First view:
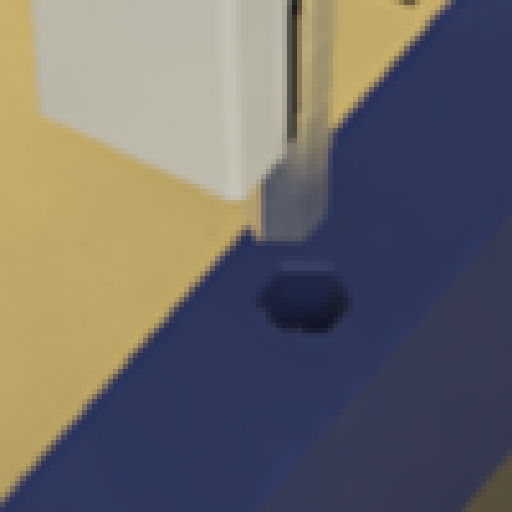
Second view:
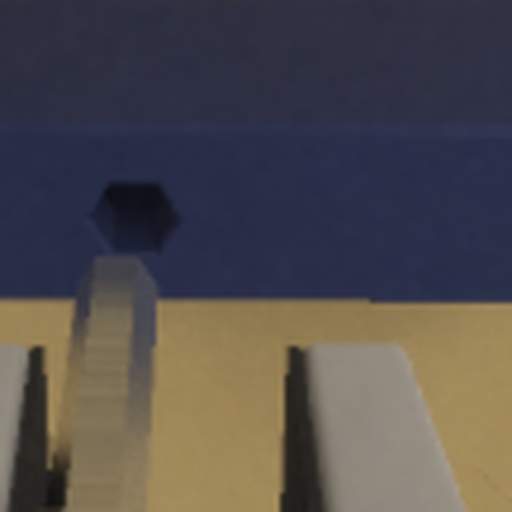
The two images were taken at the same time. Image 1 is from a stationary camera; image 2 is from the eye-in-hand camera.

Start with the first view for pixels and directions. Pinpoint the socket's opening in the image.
(304, 297)
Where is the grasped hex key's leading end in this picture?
(282, 217)
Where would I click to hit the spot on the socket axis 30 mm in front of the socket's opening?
(314, 41)
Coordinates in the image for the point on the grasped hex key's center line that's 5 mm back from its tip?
(284, 175)
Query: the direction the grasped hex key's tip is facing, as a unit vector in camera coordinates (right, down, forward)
[-0.06, 0.70, 0.71]
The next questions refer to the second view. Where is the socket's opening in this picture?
(133, 218)
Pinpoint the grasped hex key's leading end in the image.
(117, 284)
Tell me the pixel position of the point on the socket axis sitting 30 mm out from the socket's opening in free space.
(122, 395)
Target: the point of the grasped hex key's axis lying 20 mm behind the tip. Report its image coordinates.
(105, 407)
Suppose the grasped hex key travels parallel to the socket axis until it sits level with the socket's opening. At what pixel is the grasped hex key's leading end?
(120, 249)
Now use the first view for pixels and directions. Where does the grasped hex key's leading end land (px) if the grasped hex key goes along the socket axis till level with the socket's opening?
(280, 273)
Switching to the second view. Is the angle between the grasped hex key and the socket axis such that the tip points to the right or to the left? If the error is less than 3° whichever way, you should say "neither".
neither
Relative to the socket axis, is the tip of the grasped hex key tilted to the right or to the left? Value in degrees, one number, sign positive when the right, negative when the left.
1
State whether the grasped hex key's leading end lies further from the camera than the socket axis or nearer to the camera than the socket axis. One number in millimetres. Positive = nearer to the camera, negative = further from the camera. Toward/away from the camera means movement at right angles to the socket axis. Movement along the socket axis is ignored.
-3.3
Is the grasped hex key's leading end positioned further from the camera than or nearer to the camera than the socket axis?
Further
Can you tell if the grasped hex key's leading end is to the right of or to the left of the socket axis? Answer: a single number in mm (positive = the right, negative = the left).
-1.0
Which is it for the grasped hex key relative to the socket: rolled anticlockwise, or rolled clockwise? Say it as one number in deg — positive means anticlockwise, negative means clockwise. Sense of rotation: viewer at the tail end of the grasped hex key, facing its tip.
0
